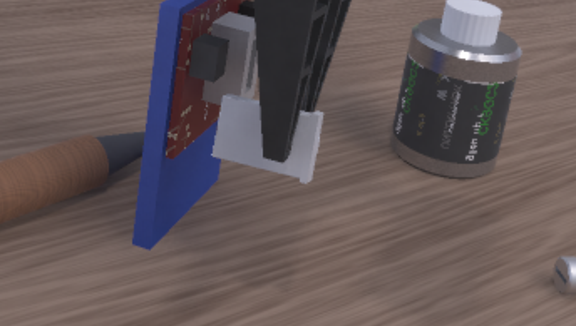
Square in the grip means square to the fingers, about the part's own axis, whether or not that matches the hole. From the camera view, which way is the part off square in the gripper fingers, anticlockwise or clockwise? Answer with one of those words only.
clockwise
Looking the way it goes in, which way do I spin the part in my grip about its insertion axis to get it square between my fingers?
Counterclockwise
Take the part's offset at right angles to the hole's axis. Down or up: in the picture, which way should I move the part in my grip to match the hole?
up
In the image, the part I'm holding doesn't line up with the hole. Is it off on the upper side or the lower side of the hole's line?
lower
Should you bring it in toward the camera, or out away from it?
Out away from it
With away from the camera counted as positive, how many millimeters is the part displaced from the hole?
-25.1 mm
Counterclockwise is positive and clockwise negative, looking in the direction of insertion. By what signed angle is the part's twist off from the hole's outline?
-13°
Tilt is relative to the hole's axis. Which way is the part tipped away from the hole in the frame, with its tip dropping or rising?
dropping
